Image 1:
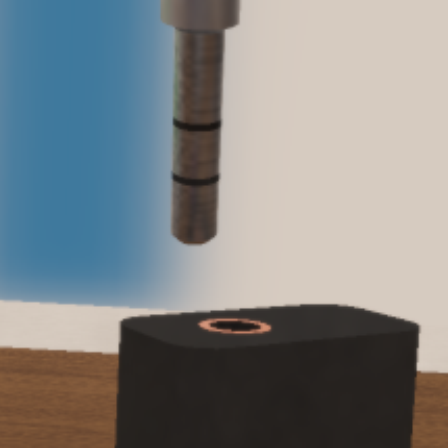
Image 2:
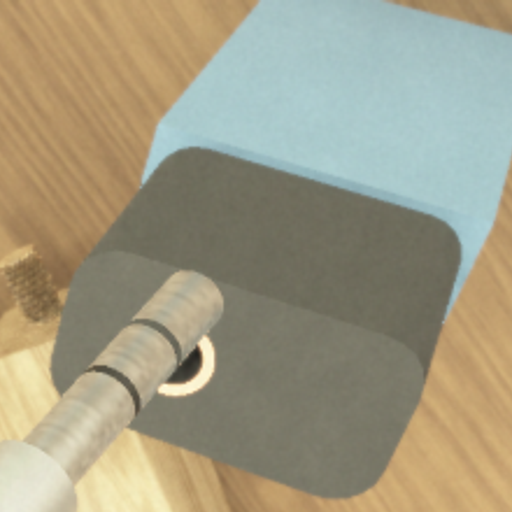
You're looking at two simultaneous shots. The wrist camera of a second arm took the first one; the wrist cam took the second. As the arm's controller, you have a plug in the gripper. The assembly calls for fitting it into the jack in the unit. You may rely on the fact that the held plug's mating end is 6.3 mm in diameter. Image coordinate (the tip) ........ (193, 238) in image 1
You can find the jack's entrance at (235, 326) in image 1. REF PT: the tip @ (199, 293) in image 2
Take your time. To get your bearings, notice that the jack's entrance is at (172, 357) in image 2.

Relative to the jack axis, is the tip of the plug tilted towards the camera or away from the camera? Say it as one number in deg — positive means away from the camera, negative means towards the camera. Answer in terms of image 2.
-18

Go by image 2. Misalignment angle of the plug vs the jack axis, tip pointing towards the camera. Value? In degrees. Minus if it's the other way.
18

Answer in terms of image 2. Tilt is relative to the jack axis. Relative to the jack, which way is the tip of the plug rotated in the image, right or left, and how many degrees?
Right, 8 degrees

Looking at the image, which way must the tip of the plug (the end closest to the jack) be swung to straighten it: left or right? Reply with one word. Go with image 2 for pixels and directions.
left

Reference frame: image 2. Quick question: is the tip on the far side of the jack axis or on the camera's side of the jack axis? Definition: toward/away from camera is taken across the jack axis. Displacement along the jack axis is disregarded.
Camera's side

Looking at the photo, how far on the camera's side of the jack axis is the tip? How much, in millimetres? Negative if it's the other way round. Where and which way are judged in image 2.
13.0
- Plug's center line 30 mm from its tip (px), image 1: (200, 20)
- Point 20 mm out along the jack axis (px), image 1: (243, 168)
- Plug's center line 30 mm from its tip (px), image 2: (30, 483)
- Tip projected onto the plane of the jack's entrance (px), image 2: (222, 254)
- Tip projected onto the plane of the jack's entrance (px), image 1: (190, 307)

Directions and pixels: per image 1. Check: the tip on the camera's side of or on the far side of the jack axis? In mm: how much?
Far side, 11.6 mm

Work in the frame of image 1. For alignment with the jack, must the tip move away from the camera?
No
